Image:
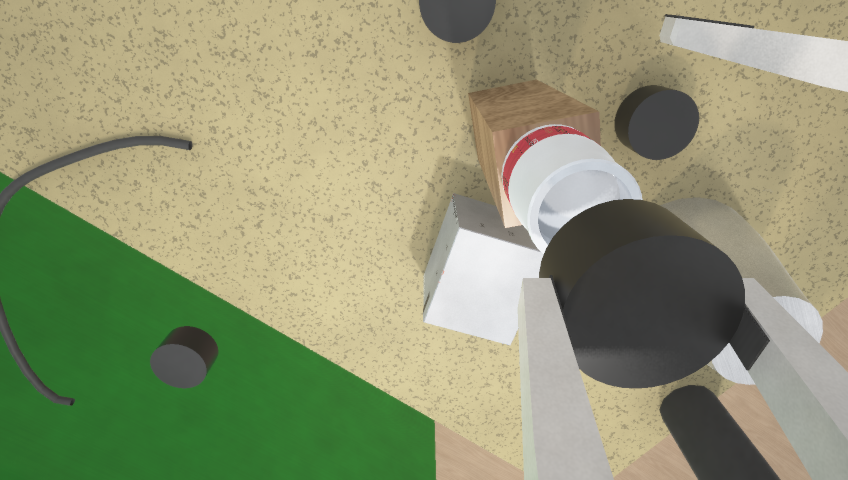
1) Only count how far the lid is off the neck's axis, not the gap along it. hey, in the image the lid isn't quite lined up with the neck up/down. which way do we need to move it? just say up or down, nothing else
up
